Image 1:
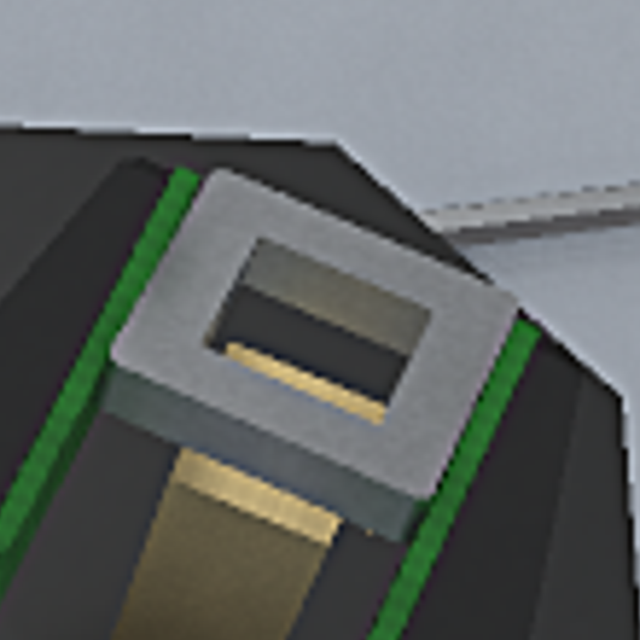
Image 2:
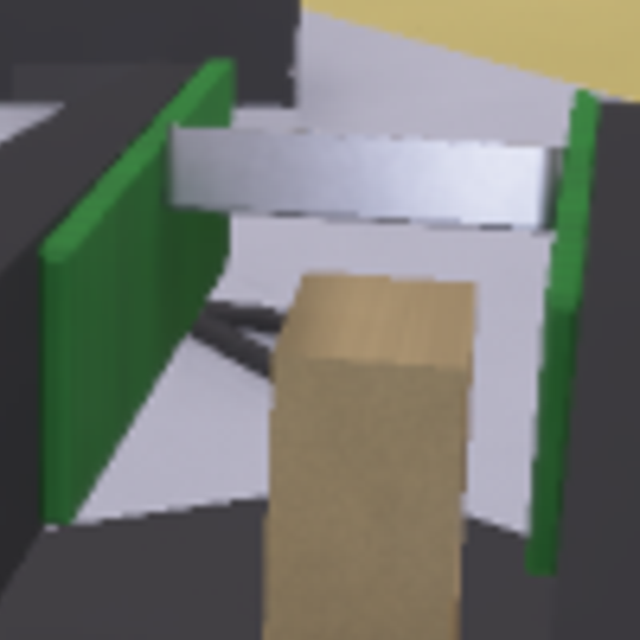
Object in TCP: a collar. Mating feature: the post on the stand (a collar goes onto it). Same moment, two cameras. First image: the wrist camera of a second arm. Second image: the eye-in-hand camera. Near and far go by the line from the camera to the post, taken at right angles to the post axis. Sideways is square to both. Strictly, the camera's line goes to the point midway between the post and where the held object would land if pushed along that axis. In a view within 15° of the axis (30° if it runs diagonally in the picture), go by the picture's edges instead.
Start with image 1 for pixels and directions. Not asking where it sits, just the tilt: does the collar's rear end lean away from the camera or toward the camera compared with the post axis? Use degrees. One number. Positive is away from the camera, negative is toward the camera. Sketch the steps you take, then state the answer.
If it were straight, the collar would be seen about 28° from end-on
It's seen about 48° from end-on
Its rear end leans 48 - 28 = 20° away from the camera, so its lower end points toward the camera
Answer: +20
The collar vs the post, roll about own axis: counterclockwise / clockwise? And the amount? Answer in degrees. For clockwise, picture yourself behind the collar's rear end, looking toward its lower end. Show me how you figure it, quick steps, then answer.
Across its lower end, its midline runs from [144, 307] to [457, 445]
Matched to the post, that would run from [142, 311] to [458, 441]
So it's rolled about 2° clockwise
Answer: Clockwise, 2 degrees
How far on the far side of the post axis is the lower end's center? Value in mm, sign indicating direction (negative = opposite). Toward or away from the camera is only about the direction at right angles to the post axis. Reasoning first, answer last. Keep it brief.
Image 1: lower end at [299, 375], post at [278, 442]
Image 2: lower end at [382, 212], post at [380, 316]
Let g be the gap along the axis, d the offset away from image 1's camera, and s the offset to the right in image 1
s ≈ -0.4 mm
In image 1 it looks 4.5 mm out along the axis: 0.45 g + 0.89 d = 4.5
In image 2 it looks 6.2 mm out along the axis: 0.89 g + 0.45 d - 0.04 s = 6.2
Solving: g = 5.9 mm, d = 2.1 mm
Answer: +2.1
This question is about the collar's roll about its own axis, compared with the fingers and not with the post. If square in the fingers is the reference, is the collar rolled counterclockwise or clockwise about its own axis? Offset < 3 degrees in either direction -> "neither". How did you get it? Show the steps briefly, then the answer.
Across its lower end, its midline runs from [144, 307] to [457, 445]
Square in the fingers, that would run from [144, 308] to [457, 445]
So it's rolled about 0°
Answer: neither
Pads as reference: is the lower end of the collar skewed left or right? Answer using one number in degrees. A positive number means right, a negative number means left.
+2
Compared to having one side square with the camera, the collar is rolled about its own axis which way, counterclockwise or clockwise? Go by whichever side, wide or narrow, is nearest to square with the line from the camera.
Clockwise
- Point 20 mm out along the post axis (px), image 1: [333, 309]
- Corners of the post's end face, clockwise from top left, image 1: [229, 341], [386, 406], [329, 545], [169, 477]
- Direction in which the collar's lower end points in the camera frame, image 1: [-0.13, 0.74, 0.66]
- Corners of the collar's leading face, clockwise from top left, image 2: [155, 209], [245, 195], [566, 215], [555, 233]
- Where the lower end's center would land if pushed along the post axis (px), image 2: [378, 300]
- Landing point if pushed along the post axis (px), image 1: [283, 413]
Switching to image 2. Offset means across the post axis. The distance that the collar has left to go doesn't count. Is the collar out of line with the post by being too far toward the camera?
No
